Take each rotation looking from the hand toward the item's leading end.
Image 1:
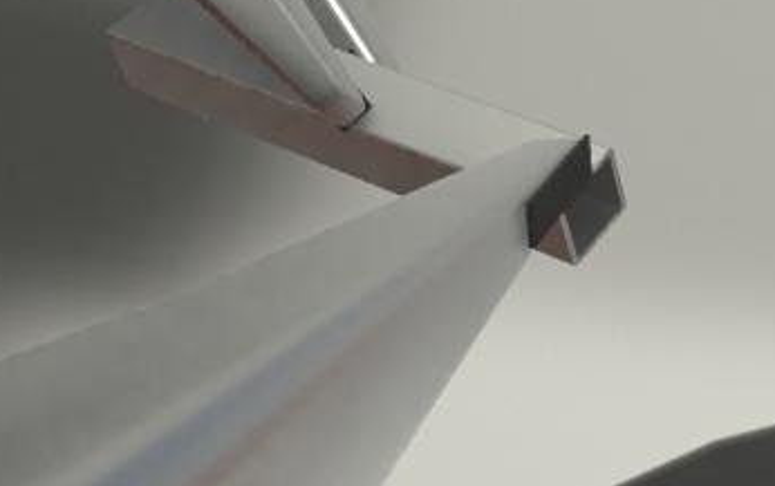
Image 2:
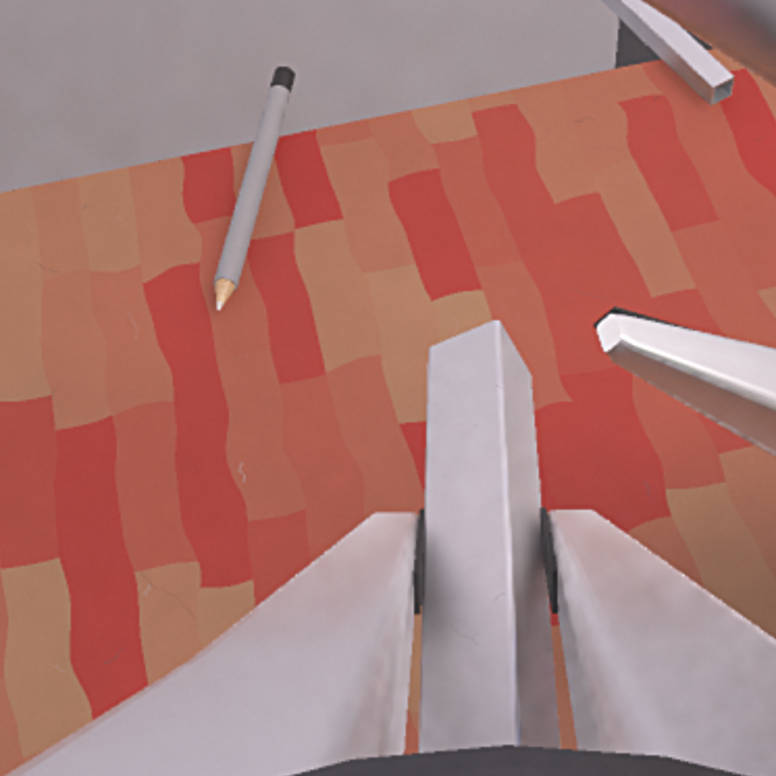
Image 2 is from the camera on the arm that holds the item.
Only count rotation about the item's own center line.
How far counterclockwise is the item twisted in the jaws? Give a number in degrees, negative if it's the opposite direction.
+25

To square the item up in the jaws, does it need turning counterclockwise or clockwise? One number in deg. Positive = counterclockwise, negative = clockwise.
-25
